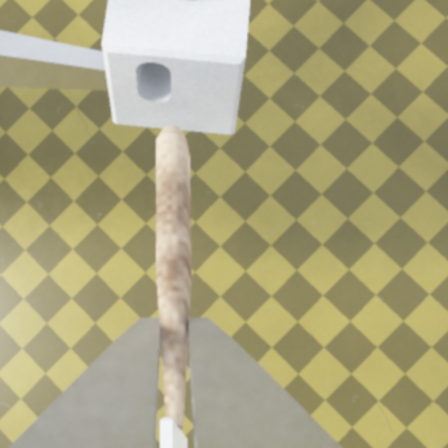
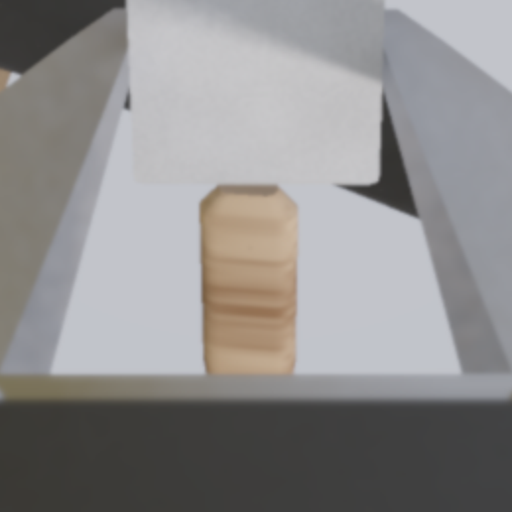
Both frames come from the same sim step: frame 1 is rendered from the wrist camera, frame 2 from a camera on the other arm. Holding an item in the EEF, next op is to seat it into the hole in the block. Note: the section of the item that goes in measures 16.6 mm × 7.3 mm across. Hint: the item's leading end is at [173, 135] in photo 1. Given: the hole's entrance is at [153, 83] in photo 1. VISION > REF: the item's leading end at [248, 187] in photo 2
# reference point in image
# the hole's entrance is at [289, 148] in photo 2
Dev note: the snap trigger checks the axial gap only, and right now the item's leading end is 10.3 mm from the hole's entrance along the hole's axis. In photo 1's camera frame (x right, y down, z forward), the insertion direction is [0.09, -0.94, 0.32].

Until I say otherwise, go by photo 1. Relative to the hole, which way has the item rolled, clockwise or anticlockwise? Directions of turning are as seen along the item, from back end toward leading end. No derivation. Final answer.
Anticlockwise

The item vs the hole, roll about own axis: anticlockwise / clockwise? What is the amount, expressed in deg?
6° anticlockwise

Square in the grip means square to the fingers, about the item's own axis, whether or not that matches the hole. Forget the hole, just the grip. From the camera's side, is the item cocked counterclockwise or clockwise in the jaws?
counterclockwise

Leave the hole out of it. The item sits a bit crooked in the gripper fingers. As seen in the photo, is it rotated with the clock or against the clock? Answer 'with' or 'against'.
against

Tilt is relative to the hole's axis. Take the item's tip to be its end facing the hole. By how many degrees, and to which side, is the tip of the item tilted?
6° to the left

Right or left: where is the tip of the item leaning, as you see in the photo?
left

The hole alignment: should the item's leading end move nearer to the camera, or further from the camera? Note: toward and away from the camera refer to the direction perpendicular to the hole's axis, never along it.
Nearer

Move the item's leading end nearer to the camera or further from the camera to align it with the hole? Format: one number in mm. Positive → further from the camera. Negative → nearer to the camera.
-6
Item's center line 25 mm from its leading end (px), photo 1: [173, 227]
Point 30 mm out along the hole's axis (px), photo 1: [140, 193]
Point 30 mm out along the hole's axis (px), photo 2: [288, 311]
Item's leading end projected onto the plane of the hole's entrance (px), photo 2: [248, 130]
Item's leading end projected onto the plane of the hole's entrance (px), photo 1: [177, 99]

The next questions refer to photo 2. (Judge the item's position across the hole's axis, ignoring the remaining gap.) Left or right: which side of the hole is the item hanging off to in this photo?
left

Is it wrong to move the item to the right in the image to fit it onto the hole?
No

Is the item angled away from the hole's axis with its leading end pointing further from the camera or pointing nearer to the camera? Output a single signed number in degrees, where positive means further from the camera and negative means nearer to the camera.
-6

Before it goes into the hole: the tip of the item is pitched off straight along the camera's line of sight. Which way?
Toward the lens
